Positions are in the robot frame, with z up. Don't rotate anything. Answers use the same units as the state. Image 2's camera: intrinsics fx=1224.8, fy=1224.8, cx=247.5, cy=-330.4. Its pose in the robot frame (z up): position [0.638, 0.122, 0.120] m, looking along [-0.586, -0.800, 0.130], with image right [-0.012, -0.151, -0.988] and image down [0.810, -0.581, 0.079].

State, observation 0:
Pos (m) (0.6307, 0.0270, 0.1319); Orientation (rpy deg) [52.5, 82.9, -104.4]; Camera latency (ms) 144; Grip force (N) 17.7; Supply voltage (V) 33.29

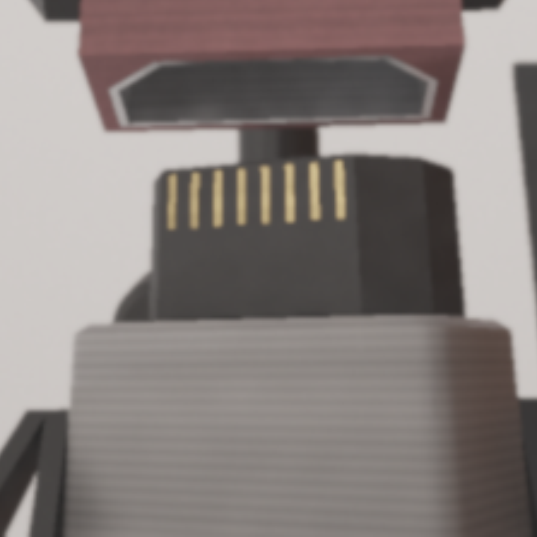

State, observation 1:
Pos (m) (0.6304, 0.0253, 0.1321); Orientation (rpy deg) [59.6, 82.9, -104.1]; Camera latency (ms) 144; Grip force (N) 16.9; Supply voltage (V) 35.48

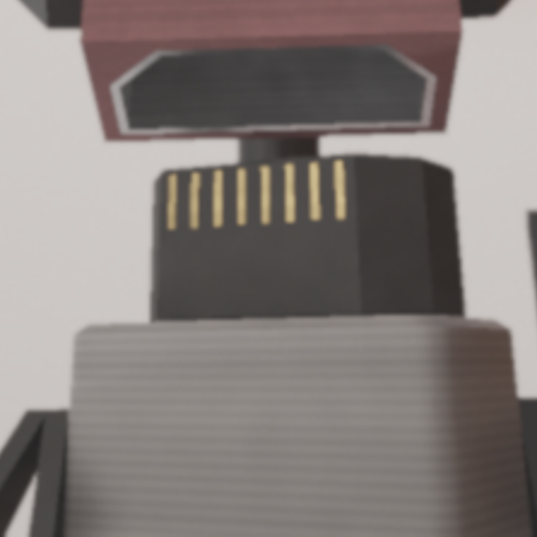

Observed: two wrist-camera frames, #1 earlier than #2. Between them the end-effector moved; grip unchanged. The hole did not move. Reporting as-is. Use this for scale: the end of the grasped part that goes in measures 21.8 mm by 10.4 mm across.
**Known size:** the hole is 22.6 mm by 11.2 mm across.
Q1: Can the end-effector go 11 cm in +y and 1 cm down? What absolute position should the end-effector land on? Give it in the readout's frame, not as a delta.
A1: (0.6304, 0.1353, 0.1221)

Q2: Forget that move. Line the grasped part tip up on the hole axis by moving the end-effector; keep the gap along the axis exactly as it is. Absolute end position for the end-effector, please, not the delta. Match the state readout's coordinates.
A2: (0.6299, 0.0284, 0.1326)

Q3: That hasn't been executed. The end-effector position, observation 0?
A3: (0.6307, 0.0270, 0.1319)
